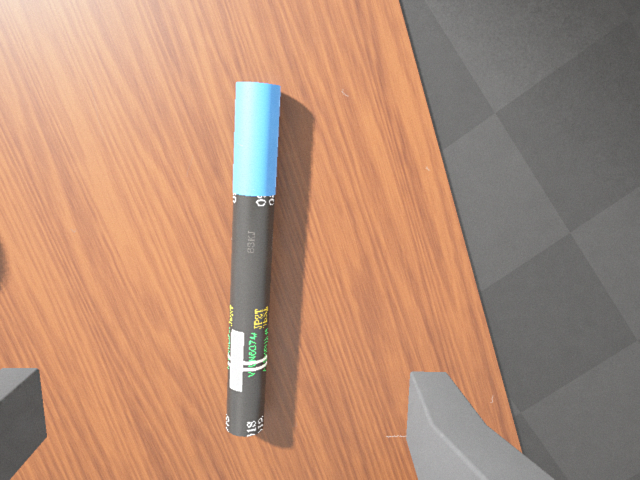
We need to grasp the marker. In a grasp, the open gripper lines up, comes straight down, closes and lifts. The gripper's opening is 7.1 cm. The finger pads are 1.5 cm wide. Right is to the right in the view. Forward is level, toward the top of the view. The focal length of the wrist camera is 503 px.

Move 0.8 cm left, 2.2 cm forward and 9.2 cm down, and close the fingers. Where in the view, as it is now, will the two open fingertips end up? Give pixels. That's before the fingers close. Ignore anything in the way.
(147, 212) and (343, 214)

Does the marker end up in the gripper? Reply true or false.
false

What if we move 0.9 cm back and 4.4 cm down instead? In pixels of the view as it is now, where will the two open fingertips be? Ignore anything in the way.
(128, 347) and (378, 349)

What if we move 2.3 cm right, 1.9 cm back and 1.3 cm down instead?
(183, 447) and (493, 449)

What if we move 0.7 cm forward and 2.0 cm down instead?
(85, 328) and (393, 332)
